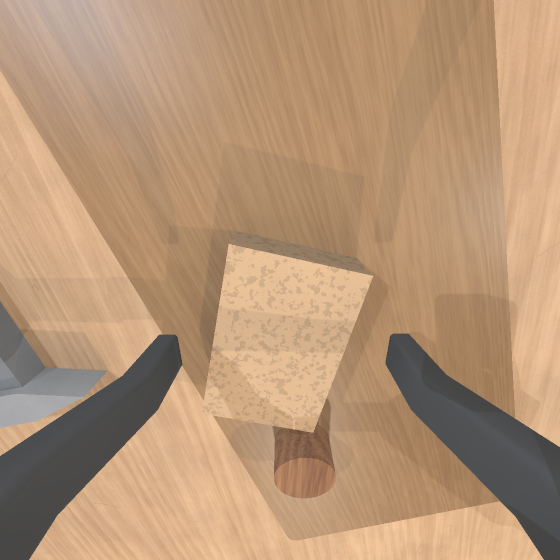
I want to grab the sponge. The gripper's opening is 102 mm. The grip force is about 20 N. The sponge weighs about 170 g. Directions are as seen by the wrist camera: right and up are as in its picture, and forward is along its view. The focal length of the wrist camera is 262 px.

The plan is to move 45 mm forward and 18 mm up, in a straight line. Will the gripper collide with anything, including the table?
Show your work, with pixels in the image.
Path of the gripper's tip: (283, 350) to (283, 305)
Height above the table: 39 mm to -9 mm
After 39 mm, a finger hits the table at (366, 300).
Answer: Yes.

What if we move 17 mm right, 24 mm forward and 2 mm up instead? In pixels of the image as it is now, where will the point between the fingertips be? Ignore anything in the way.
(311, 336)

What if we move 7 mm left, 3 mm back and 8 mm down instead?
(268, 367)

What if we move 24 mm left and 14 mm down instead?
(234, 378)

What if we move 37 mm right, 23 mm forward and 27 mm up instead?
(346, 293)
